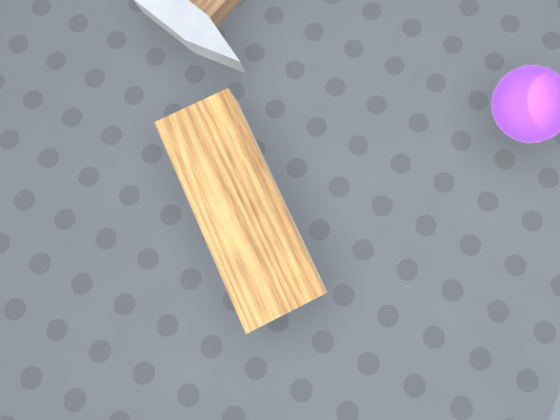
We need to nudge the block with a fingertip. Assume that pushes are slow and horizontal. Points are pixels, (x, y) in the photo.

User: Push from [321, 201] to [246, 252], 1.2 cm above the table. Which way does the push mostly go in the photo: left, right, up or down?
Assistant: left

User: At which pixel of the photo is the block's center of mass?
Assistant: [241, 208]

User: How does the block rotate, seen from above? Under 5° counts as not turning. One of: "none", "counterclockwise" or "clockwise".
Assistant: clockwise
